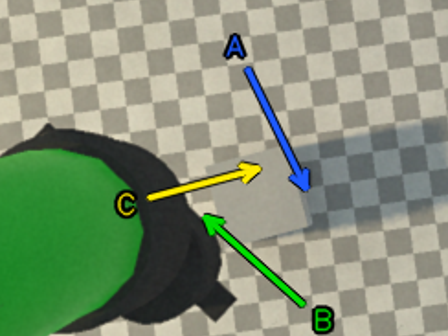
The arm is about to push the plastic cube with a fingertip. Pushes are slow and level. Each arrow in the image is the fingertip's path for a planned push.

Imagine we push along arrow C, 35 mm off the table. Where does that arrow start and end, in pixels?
From (149, 197) to (257, 169)

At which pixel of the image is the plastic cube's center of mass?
(260, 196)

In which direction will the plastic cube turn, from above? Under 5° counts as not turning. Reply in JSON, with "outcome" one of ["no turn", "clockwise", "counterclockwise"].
{"outcome": "clockwise"}
